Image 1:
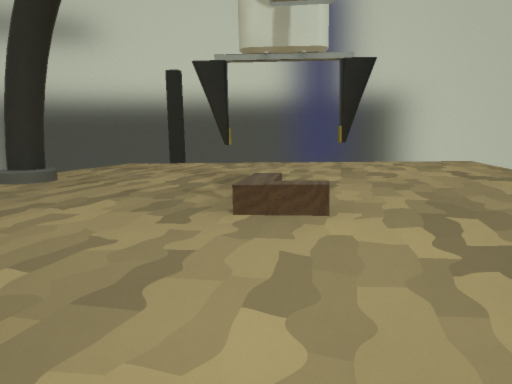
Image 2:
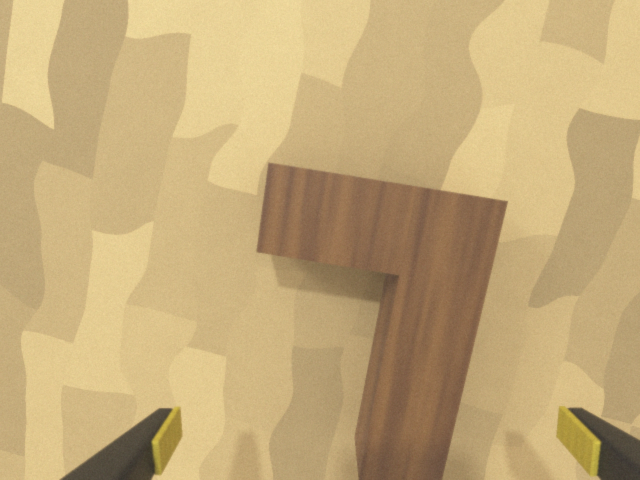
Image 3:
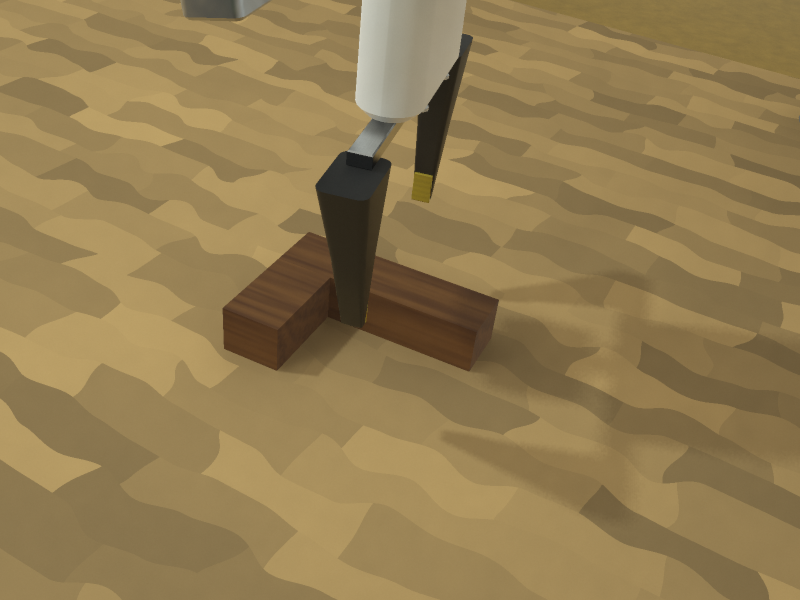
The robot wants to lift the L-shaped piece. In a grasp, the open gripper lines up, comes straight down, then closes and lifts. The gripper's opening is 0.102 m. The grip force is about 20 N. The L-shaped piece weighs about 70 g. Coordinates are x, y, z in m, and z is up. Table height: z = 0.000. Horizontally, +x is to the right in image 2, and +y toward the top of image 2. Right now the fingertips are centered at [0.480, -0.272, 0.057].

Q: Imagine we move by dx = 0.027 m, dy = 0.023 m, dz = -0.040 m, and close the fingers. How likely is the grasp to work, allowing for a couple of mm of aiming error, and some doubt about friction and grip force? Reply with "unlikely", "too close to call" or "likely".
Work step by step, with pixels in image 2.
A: Open fingertips: [292, 297] and [578, 295]
Their height above the table: 0.016 m
Way in: clear.
The fingers overlap it by 0.009 m from their tips.
Width at the pads: 0.031 m
Once gripped, the pads press on it about 10° from head-on.
Weight: about 70 g
Center of mass: [394, 299], 0.013 m horizontally from the middle of where it's gripped
The pads can hold that.
Answer: likely

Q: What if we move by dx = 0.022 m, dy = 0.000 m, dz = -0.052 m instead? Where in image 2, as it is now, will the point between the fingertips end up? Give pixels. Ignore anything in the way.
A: [410, 342]
